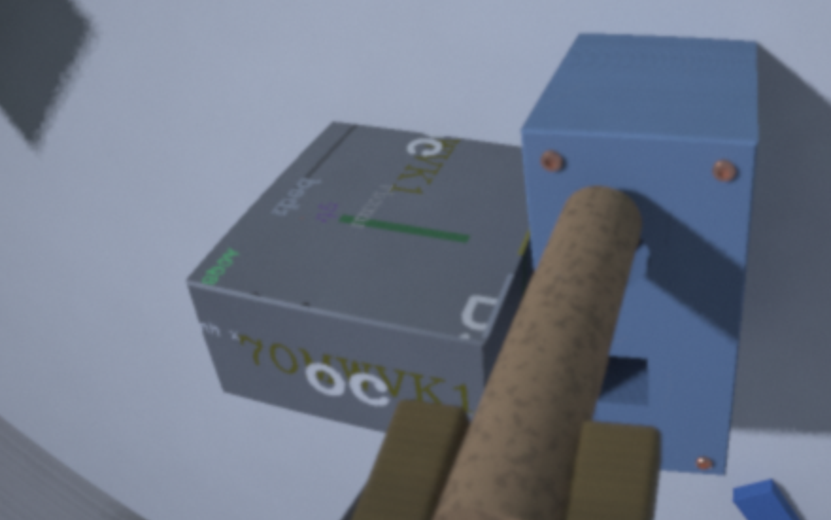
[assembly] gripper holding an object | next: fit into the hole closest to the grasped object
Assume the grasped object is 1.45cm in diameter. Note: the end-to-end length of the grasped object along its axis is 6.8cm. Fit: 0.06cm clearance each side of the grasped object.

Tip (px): (601, 221)
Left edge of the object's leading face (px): (562, 209)
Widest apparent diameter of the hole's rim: 82 px
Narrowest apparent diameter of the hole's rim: 66 px
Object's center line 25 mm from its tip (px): (571, 308)
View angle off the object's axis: 33 deg
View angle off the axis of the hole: 37 deg
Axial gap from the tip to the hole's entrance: 4.2 mm
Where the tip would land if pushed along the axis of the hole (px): (605, 208)
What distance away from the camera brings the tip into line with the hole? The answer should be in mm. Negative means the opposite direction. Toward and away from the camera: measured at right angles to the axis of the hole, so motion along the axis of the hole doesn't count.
10.5
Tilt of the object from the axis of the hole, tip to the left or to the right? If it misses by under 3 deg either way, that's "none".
none
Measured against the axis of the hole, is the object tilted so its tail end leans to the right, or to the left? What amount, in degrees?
1 deg left
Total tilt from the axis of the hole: 2 deg
